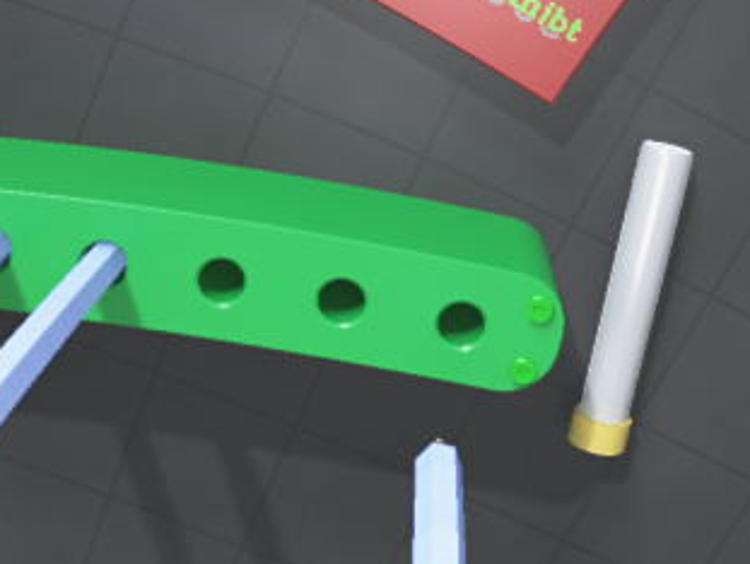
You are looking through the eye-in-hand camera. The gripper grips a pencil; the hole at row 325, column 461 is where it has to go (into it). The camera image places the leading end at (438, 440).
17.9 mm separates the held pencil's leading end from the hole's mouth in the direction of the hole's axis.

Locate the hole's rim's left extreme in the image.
(437, 325)

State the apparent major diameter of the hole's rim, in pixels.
48

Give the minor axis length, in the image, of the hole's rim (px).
44

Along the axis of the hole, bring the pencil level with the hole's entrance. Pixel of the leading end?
(439, 403)

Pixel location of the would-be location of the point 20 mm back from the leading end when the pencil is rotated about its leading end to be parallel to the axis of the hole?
(437, 489)

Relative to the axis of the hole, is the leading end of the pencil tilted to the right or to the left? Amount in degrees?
1° left

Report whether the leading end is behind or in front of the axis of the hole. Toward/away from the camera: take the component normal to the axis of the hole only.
behind

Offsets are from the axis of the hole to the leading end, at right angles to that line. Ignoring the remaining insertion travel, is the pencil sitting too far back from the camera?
Yes.

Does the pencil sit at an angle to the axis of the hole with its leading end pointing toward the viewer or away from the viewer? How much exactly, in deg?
1° away

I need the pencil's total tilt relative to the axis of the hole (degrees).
1
